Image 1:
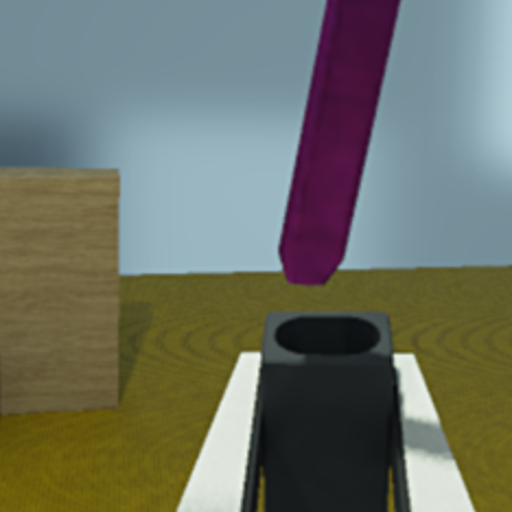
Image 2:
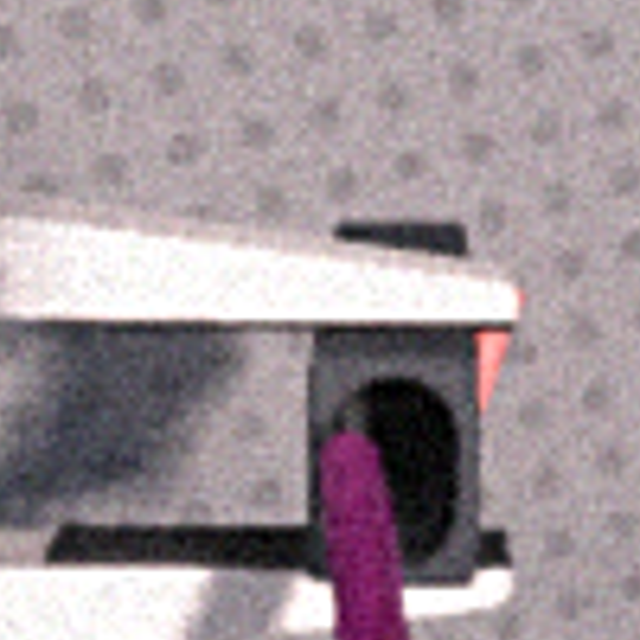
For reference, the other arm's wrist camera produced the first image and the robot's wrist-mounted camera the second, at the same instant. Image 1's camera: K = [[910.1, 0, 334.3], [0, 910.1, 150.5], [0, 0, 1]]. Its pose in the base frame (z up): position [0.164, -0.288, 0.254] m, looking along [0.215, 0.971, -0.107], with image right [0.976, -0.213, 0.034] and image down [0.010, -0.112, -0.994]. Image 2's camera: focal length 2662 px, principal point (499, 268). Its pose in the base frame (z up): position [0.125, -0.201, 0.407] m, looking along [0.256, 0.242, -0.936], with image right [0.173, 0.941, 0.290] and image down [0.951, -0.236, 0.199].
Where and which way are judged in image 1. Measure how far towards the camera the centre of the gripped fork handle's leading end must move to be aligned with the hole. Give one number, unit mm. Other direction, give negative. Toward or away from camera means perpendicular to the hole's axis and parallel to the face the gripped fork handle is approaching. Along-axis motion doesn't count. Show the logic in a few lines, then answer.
Image 1: leading end at (305, 281), hole at (327, 334)
Image 2: leading end at (354, 467), hole at (394, 472)
Let g be the gap along the axis, d the offset away from image 1's camera, and s the offset to the right in image 1
s ≈ -3.1 mm
In image 1 it looks 7.3 mm out along the axis: 0.84 g + 0.54 d + 0.01 s = 7.3
In image 2 it looks -2.9 mm across the axis (right is positive): 1.0 d + 0.04 s = -2.9
Solving: g = 10.5 mm, d = -2.8 mm
=> -2.8
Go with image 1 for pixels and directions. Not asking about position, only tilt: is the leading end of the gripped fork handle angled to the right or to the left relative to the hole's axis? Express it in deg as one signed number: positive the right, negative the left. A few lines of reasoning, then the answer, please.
Leading end at (305, 281)
30 mm back along its center line: (349, 71)
If it were straight, that would be at (305, 71)
The difference has a component of 44.0 px to the right
At about 7.86 px/mm, that's 44.0 / 7.86 = 5.6 mm
Its tail end leans asin(5.6 / 30) = 11° that way, so its leading end points to the left
=> -11
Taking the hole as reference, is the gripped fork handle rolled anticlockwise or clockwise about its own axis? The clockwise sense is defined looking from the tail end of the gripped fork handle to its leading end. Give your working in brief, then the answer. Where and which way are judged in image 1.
Across its leading end, its midline runs from (285, 279) to (325, 282)
Matched to the hole, that would run from (285, 277) to (325, 284)
So it's rolled about 15° anticlockwise
=> Anticlockwise
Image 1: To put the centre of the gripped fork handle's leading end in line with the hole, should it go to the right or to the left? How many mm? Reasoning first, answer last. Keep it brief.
Leading end at (305, 281), hole at (327, 334)
Gap along the axis ≈ 10.5 mm
Pushed straight in, it lands at (305, 345)
Its miss has a component of 21.6 px to the left
Scale that way ≈ 6.96 px/mm
Offset = 21.6 / 6.96 = 3.1 mm
=> 3.1 mm right
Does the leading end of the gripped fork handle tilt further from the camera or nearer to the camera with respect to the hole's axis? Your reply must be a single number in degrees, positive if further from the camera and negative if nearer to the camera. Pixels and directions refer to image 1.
-4
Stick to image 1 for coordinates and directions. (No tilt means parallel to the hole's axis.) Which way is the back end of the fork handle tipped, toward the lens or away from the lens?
Away from the lens
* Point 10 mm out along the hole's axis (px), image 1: (328, 274)
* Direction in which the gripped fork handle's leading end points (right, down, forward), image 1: [-0.20, 0.94, 0.29]
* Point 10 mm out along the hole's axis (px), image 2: (392, 506)
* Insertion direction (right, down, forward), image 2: [-0.03, -0.18, 0.98]
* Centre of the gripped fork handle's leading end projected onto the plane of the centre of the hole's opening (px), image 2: (357, 434)
